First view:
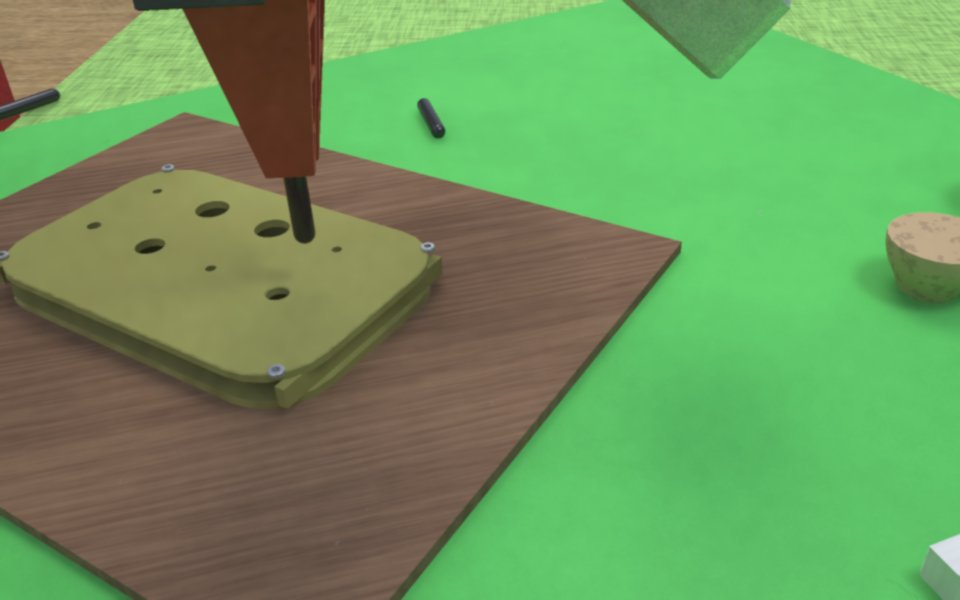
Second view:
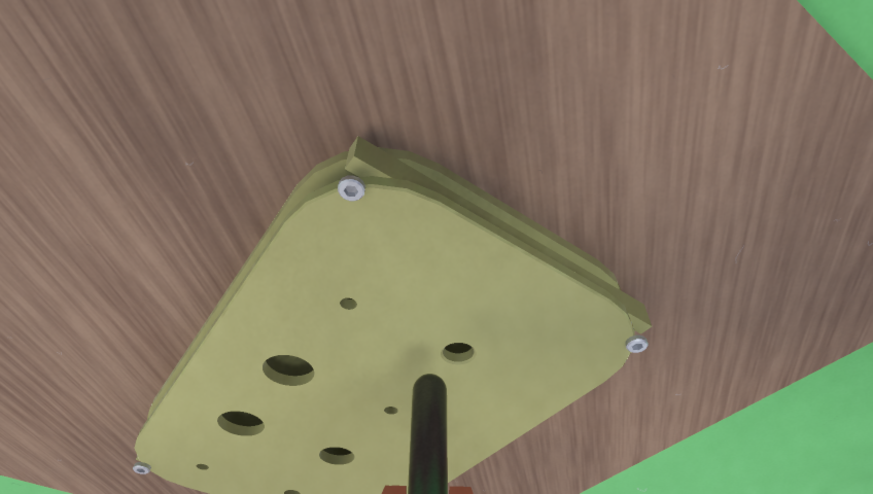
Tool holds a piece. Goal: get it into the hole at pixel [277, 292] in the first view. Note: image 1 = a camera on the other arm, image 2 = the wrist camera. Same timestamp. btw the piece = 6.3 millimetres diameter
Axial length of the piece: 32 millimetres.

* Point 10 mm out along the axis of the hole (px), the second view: (459, 394)
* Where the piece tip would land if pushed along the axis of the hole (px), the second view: (430, 324)
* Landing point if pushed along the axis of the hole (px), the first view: (312, 279)
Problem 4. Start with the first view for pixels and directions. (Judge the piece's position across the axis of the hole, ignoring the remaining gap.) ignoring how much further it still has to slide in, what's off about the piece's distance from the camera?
it's too far
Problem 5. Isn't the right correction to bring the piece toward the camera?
Yes
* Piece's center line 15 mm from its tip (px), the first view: (297, 195)
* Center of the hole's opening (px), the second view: (458, 353)
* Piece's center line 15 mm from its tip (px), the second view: (428, 453)
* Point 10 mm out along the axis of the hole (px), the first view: (271, 263)
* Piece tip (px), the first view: (306, 242)
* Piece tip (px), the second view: (429, 377)
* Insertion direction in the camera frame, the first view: [0.04, 0.82, 0.57]
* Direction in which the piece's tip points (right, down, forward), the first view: [0.04, 0.82, 0.57]
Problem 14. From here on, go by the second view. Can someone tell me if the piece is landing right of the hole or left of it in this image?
It's landing left of it.
